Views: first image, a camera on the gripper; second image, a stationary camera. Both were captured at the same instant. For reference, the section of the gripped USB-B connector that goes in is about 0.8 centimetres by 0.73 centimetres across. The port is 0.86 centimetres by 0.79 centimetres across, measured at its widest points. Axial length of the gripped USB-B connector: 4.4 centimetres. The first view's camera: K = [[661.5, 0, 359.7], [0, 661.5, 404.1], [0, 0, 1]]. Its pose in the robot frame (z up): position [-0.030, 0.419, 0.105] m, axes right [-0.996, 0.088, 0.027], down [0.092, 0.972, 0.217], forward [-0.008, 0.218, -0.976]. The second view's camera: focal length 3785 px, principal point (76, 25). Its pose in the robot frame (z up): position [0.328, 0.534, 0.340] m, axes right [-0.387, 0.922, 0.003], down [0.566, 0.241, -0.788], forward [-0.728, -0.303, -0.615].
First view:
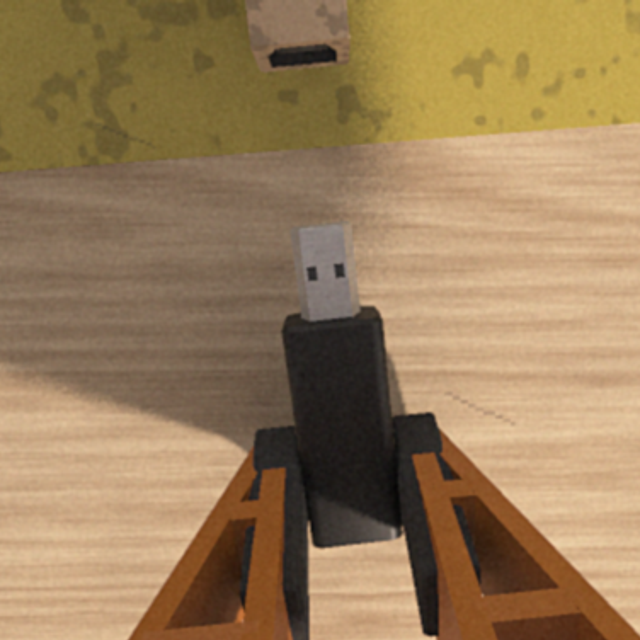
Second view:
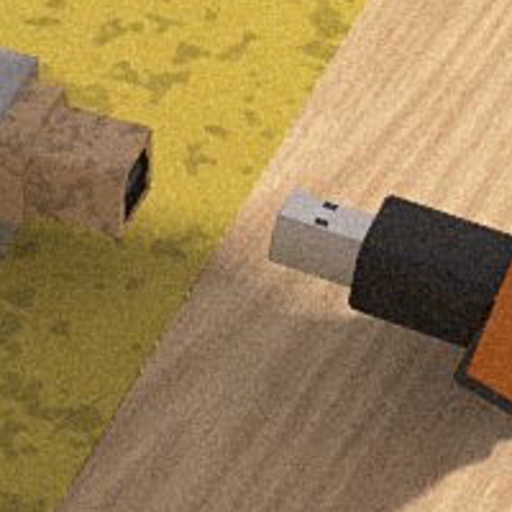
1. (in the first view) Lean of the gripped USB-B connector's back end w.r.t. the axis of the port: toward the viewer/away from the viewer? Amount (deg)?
Away, 5°
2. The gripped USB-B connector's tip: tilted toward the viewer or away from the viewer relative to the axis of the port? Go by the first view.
Toward
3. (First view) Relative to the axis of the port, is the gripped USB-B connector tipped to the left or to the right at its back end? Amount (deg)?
Right, 1°
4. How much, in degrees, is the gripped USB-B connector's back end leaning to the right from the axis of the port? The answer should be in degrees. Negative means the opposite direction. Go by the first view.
1
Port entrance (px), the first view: (302, 55)
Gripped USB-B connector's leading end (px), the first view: (320, 225)
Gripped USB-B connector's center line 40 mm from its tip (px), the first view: (353, 500)
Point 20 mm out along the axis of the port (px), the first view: (320, 222)
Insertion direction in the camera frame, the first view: [-0.10, -0.97, -0.22]
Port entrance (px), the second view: (136, 182)
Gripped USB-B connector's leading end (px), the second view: (280, 221)
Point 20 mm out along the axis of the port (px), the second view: (278, 220)
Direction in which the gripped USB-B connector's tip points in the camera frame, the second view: [-0.92, -0.30, 0.23]
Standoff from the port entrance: 20.4 mm
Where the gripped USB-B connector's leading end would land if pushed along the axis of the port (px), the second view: (136, 182)
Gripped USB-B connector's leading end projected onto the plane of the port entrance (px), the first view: (302, 55)
